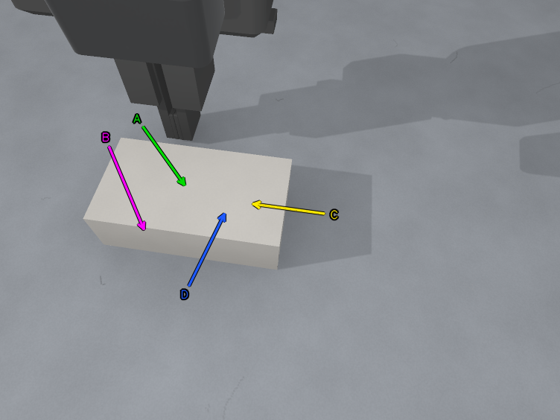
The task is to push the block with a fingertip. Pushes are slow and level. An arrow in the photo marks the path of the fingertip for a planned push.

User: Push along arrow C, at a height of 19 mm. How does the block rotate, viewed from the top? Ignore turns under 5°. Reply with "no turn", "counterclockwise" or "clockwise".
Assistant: no turn
